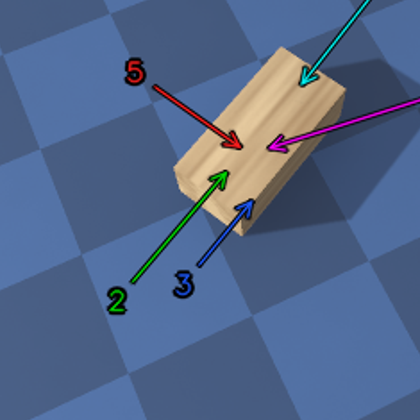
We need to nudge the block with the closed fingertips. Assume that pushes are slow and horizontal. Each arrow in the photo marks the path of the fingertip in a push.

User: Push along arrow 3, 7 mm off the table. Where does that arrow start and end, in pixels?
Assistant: From (199, 265) to (251, 202)

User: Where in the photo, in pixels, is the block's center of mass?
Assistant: (261, 140)

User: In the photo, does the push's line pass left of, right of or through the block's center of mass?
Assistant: Right of it

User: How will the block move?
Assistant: It slides, and turns counterclockwise by about 15° (seen from above).
